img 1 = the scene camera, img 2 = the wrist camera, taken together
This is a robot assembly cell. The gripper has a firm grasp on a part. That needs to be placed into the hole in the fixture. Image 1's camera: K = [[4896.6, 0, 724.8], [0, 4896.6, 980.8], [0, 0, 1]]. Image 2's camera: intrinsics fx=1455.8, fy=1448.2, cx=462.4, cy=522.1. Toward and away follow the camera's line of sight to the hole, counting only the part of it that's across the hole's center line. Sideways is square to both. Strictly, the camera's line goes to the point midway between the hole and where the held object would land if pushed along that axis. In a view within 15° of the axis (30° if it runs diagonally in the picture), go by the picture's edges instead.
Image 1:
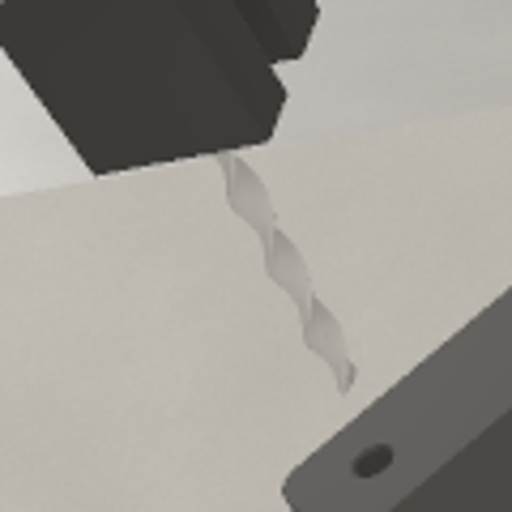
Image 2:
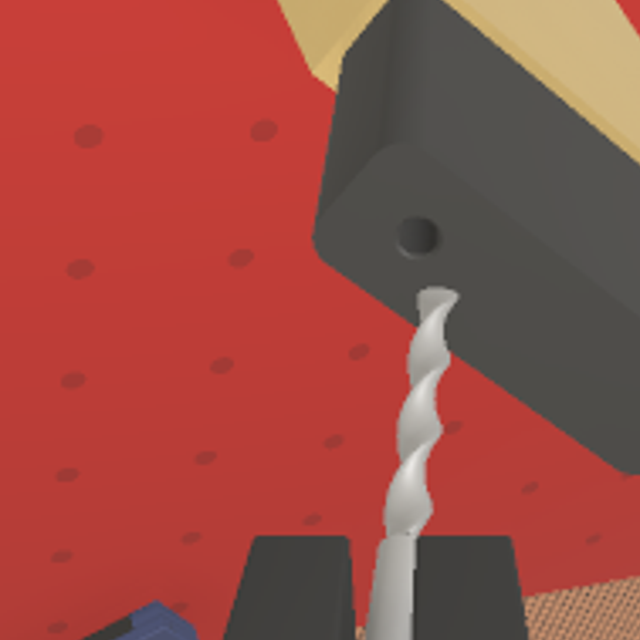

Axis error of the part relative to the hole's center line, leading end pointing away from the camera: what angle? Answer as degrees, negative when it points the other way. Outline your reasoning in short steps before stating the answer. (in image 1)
Leading end at (346, 379)
20 mm back along its center line: (267, 234)
If it were straight, that would be at (252, 226)
The difference has a component of 13.8 px nearer to the camera
At about 5.88 px/mm, that's 13.8 / 5.88 = 2.3 mm
Its tail end leans asin(2.3 / 20) = 7° that way, so its leading end points further from the camera
Answer: 7

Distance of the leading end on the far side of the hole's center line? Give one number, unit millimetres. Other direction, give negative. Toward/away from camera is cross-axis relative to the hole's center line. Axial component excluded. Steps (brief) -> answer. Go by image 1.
Image 1: leading end at (346, 379), hole at (372, 460)
Image 2: leading end at (438, 295), hole at (418, 238)
Let g be the gap along the axis, d the offset away from image 1's camera, and s the offset to the right in image 1
s ≈ 2.0 mm
In image 1 it looks 7.8 mm out along the axis: 0.82 g + 0.58 d = 7.8
In image 2 it looks 5.0 mm out along the axis: 0.47 g - 0.56 d + 0.68 s = 5.0
Solving: g = 8.9 mm, d = 0.9 mm
Answer: 0.9
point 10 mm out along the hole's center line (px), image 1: (326, 387)
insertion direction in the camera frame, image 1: [0.39, 0.63, 0.68]
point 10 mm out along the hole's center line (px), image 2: (415, 292)
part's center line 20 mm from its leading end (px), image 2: (418, 442)
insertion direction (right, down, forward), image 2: [0.00, -0.63, 0.77]
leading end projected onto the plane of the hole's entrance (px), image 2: (439, 248)
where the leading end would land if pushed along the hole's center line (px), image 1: (387, 444)

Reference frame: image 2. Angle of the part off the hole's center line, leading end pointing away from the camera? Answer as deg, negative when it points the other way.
-6

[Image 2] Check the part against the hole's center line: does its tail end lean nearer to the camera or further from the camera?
further
